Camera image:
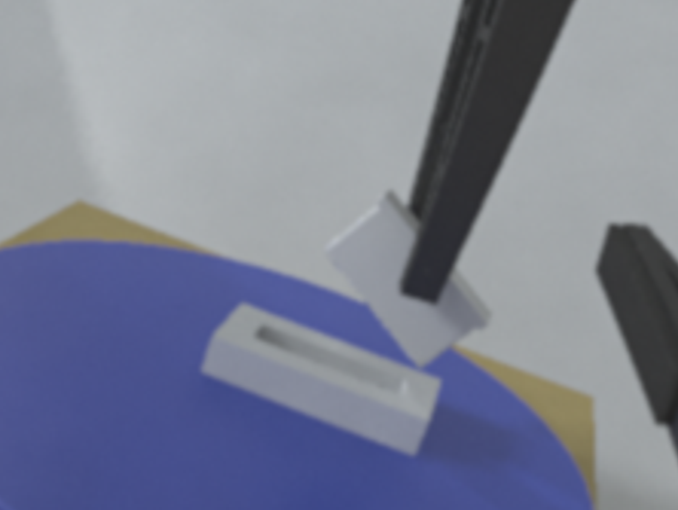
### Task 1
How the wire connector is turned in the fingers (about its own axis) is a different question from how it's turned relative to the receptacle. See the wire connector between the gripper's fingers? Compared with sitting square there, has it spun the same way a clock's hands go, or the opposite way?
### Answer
It has spun the same way as a clock's hands, by 14°.
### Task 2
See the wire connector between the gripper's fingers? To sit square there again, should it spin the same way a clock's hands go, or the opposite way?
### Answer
It should spin the opposite way to a clock's hands, by 14°.
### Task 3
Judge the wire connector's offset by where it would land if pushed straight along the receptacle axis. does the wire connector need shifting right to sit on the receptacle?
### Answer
no
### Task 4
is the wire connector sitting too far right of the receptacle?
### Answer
yes
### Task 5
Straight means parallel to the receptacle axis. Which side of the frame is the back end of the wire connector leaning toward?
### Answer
Right
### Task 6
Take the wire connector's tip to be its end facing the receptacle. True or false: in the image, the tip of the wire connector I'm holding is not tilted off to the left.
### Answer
False
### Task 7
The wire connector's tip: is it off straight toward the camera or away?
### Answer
Away, by 2°.
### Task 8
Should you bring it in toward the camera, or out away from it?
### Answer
In toward the camera
